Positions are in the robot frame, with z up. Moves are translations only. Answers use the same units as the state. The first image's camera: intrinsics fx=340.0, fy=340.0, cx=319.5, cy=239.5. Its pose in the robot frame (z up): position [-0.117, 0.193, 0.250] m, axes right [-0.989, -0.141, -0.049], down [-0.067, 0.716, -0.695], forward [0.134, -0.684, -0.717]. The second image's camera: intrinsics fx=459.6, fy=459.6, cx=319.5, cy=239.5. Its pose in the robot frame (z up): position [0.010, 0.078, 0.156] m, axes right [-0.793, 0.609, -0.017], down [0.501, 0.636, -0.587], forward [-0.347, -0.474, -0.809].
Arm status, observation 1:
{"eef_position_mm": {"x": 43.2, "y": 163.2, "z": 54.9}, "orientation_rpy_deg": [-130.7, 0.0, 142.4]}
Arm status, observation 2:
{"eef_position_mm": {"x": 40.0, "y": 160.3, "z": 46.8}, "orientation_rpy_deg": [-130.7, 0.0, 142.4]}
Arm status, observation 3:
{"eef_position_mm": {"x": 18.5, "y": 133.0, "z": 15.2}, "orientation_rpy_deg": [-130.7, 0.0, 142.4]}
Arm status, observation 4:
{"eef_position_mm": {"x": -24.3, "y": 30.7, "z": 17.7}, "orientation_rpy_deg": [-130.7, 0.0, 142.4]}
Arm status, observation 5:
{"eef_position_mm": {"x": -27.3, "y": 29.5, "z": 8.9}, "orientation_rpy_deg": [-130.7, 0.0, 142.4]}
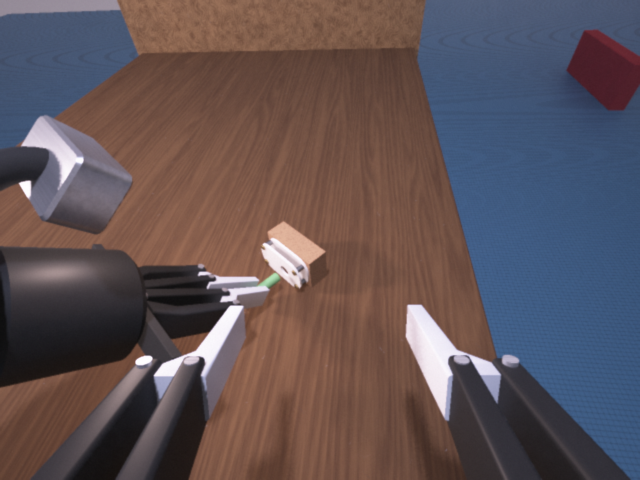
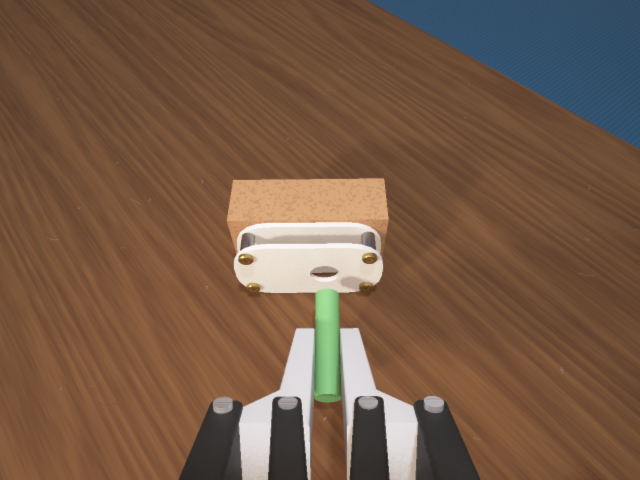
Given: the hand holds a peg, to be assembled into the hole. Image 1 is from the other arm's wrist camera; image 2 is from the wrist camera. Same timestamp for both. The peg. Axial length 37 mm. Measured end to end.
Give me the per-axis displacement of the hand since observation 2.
{"x": -67.3, "y": -130.8, "z": -37.9}
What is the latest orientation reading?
[-130.7, 0.0, 142.4]
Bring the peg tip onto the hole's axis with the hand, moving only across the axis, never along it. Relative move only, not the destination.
{"x": 0.7, "y": -0.5, "z": -0.3}
